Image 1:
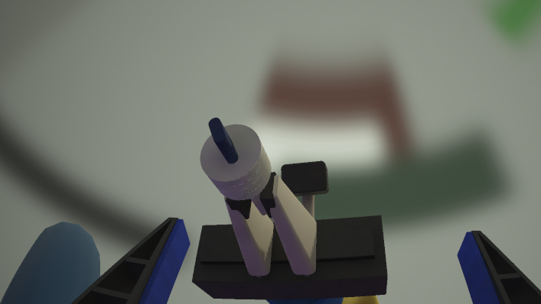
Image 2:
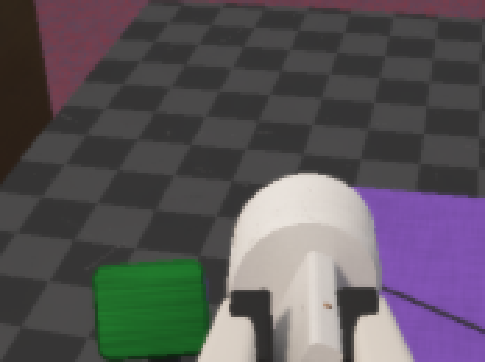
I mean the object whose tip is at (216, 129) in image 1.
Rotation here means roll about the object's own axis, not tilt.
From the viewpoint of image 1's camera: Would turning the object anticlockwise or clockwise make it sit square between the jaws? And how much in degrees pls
26 degrees clockwise

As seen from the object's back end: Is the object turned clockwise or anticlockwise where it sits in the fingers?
Clockwise
